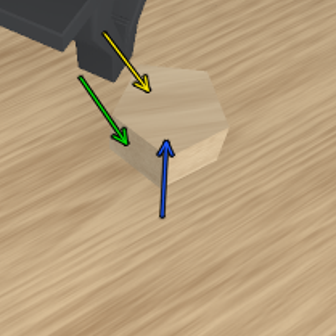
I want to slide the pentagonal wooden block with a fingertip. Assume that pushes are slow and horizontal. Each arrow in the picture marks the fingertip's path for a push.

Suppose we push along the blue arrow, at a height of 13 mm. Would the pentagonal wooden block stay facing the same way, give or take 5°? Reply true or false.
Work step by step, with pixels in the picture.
The push goes from (162, 216) to (166, 142).
In the picture, it goes mostly up.
The center of mass is at (167, 123). Projected to the push's height, it's at (168, 117).
The push's line passes through the center of mass.
Pushing up, through the center of mass, slides it with almost no turn.
Answer: true
